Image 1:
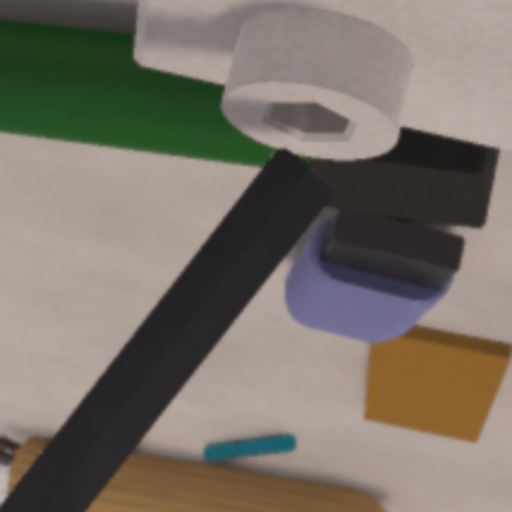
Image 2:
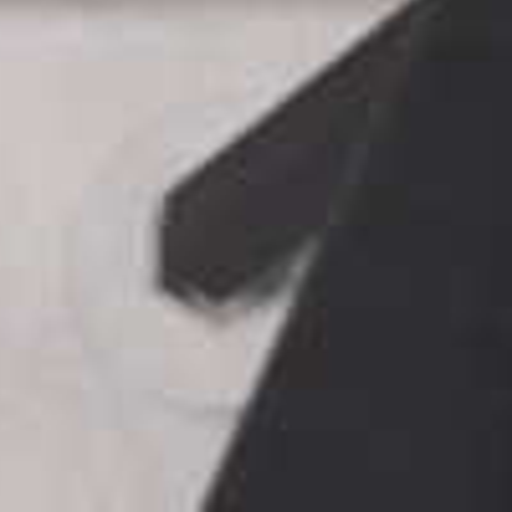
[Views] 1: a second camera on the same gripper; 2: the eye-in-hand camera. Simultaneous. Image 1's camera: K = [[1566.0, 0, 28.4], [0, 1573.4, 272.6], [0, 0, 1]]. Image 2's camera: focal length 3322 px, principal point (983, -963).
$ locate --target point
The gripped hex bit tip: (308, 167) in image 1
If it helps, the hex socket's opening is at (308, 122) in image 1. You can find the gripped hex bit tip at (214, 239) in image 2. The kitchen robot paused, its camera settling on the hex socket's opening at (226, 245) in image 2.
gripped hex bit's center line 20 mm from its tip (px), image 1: (162, 354)
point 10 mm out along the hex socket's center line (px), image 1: (283, 231)
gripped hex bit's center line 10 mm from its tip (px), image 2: (318, 160)
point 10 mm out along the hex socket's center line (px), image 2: (241, 229)
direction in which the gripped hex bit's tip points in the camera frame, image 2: [-0.62, 0.57, 0.54]
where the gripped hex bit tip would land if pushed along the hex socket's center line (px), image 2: (209, 245)
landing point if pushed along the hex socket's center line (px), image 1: (318, 124)

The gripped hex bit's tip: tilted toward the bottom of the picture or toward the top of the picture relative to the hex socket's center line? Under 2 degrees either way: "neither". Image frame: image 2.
down

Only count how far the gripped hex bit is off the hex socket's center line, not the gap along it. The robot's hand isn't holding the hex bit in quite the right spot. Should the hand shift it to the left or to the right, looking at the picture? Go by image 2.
It should shift it to the right.

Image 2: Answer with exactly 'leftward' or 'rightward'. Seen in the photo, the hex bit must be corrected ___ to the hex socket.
rightward

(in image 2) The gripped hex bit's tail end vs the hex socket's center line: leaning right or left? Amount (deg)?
23.3 degrees right

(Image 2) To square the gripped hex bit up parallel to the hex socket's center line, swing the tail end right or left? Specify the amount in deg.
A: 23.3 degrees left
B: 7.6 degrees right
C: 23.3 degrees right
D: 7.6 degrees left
A

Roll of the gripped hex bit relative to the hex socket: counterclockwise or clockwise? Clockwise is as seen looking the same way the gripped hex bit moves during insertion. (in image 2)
clockwise

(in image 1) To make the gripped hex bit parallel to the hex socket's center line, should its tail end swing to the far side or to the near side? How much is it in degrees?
16.1 degrees to the near side

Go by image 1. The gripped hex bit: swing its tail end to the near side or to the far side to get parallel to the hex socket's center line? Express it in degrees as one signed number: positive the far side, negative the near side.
-16.1
